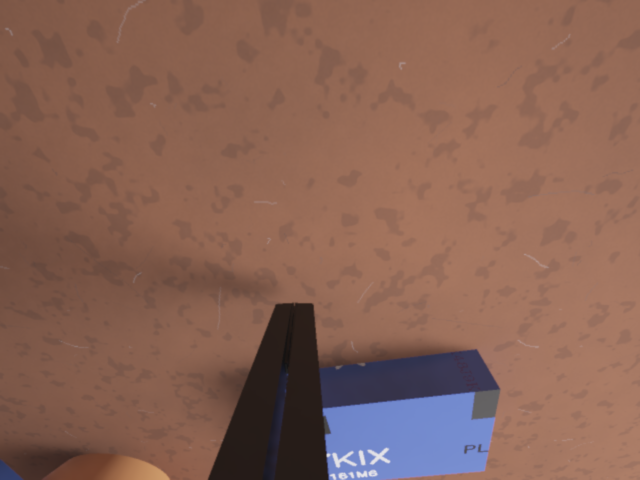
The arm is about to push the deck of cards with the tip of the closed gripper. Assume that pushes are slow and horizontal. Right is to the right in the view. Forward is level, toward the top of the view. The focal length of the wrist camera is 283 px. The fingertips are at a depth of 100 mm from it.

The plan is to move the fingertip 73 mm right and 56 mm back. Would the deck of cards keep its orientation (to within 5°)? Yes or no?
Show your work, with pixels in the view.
The push goes from (295, 307) to (461, 401).
In the view, it goes mostly right.
The center of mass is at (380, 423).
The push's line passes above the center of mass.
Pushing right, above the center of mass, turns it clockwise.
Answer: No

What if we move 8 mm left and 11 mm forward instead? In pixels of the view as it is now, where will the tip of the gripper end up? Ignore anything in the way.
(270, 282)
